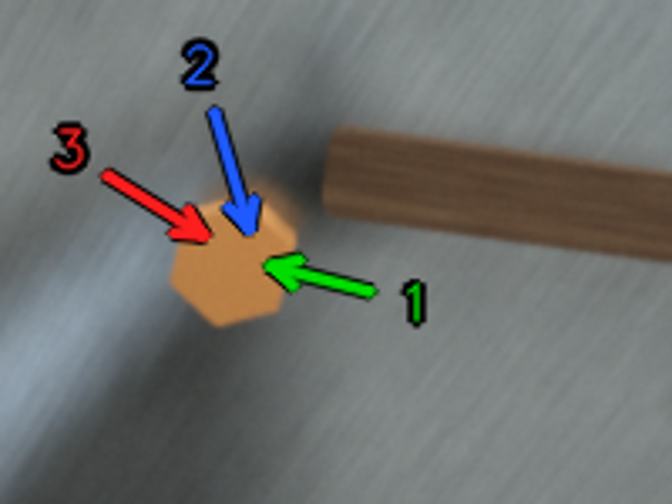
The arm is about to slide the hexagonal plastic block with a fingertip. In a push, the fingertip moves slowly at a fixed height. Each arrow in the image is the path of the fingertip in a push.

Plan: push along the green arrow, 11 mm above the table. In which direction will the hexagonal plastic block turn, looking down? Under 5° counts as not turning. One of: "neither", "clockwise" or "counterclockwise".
neither
